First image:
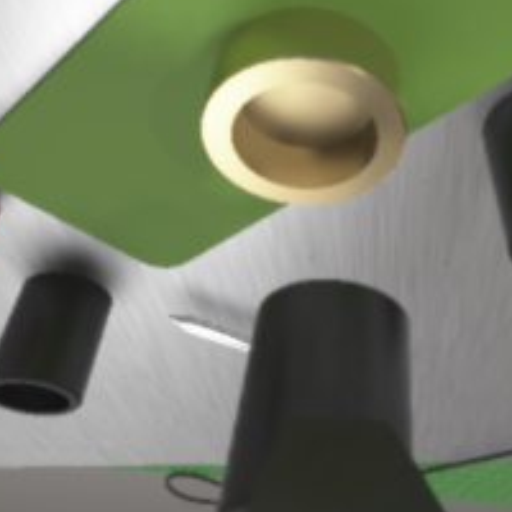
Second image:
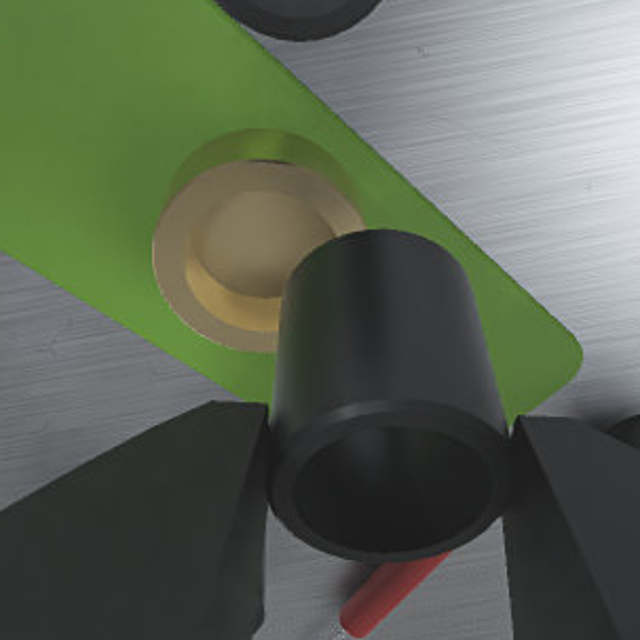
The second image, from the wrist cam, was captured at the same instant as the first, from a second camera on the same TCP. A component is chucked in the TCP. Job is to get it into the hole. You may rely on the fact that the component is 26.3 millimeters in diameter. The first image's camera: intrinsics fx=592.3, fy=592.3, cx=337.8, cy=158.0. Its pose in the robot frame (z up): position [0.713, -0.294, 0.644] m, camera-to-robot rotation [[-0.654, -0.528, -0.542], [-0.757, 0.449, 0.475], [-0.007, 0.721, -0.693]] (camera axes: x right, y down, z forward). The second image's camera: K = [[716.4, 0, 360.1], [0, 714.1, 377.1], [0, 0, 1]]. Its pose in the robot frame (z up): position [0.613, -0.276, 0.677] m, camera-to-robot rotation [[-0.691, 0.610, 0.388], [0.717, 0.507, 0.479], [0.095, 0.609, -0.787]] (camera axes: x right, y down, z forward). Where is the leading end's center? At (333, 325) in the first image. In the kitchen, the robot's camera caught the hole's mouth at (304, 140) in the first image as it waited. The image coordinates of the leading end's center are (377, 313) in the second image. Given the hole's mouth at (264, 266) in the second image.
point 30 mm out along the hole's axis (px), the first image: (294, 284)
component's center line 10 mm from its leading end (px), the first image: (328, 381)
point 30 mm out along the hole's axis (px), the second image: (261, 372)
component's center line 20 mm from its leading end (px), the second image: (386, 418)
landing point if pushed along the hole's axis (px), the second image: (358, 224)
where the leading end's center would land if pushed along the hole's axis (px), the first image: (335, 200)

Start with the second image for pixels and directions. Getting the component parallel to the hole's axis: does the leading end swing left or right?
left

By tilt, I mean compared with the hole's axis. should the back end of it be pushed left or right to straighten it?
right

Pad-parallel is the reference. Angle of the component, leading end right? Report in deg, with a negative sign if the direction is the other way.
-3

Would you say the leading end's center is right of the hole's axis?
yes

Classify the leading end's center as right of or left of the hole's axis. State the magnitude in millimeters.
16 mm right

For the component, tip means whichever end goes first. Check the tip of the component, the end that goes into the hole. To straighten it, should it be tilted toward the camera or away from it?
Away from it

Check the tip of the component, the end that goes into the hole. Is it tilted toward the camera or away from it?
Toward the camera

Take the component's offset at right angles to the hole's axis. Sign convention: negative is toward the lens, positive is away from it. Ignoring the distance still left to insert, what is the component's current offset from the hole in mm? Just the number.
-6
